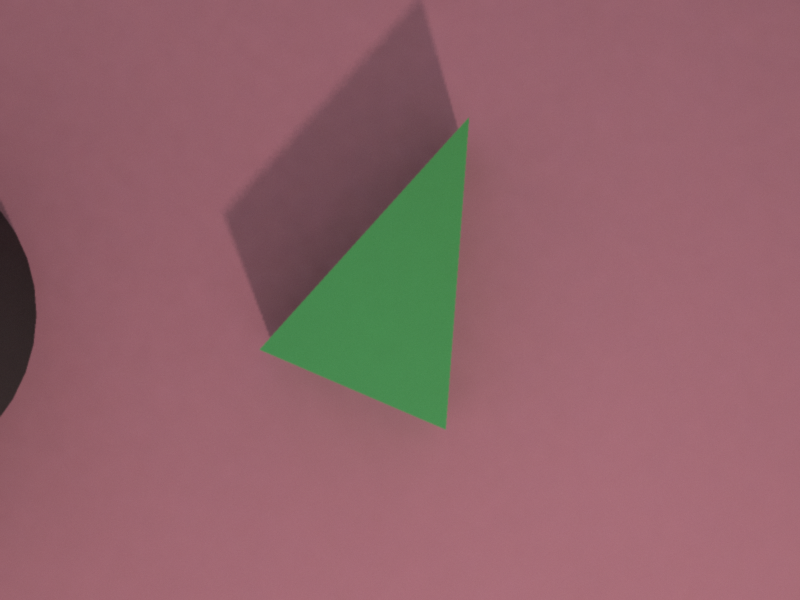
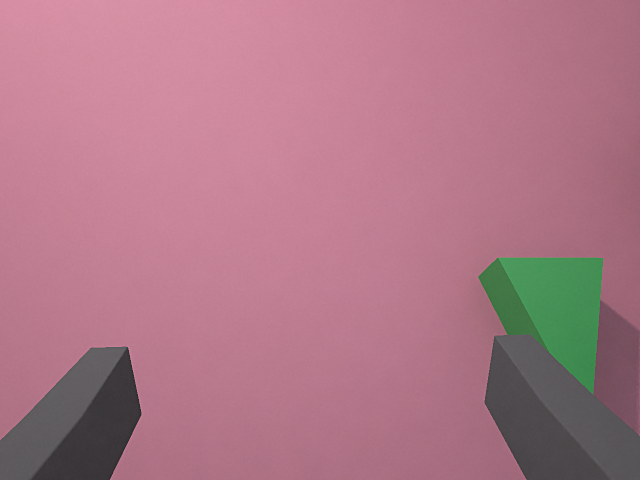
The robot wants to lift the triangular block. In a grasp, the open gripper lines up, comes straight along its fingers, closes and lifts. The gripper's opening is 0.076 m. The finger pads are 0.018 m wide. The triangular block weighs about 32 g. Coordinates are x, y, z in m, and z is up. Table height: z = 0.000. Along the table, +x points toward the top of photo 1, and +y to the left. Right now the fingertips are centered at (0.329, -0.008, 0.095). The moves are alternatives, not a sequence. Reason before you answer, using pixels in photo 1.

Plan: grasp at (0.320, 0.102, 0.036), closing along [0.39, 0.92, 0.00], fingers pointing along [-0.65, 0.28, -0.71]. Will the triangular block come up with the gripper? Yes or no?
Open fingertips: (190, 299) and (530, 443)
Their height above the table: 0.036 m
Way in: clear.
Between the pads: nothing. They close 0.008 m short of it.
Answer: No

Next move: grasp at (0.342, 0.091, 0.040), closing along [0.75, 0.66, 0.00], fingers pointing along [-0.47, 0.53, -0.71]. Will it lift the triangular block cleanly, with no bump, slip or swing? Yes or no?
Open fingertips: (291, 120) and (539, 400)
Their height above the table: 0.040 m
Way in: clear.
Between the pads: nothing. They close 0.013 m short of it.
Answer: No
